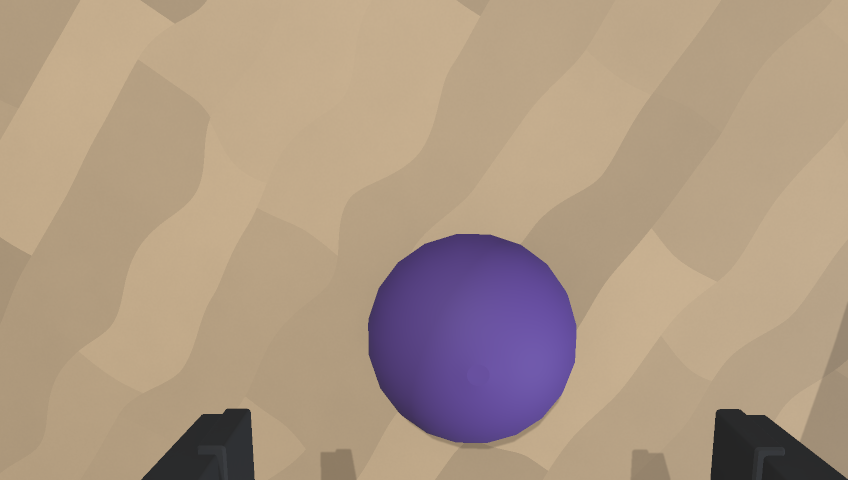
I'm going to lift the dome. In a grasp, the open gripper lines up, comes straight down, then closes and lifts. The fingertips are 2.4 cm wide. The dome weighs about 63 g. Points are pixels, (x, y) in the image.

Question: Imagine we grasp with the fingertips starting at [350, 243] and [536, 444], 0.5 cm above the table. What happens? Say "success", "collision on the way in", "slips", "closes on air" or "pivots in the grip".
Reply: success

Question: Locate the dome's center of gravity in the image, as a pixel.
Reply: [473, 348]
